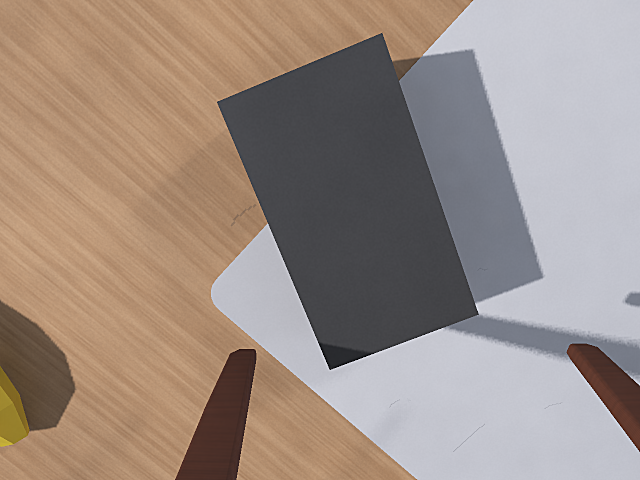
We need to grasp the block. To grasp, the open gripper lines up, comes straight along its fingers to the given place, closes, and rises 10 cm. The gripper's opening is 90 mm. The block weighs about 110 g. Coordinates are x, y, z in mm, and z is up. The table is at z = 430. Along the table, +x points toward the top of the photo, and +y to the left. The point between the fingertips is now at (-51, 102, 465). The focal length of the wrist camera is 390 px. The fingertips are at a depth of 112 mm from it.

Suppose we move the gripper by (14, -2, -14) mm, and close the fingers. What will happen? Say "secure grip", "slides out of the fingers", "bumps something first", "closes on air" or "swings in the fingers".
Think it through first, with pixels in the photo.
Open fingertips: (268, 291) and (550, 286)
Their height above the table: 21 mm
Way in: clear.
The fingers overlap it by 10 mm from their tips.
Width at the pads: 54 mm
Once gripped, the pads press on it about 15° from head-on.
Weight: about 110 g
Center of mass: (349, 208)
The pads can hold that.
Answer: secure grip
